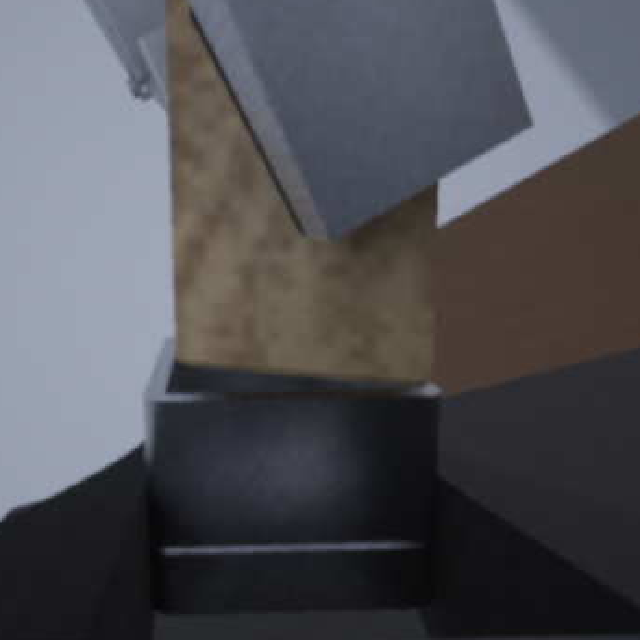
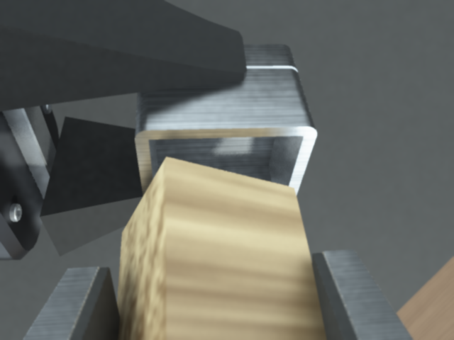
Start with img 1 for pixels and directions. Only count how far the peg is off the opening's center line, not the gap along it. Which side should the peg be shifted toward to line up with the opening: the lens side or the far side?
the far side
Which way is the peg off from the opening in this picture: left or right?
right
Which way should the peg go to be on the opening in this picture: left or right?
left
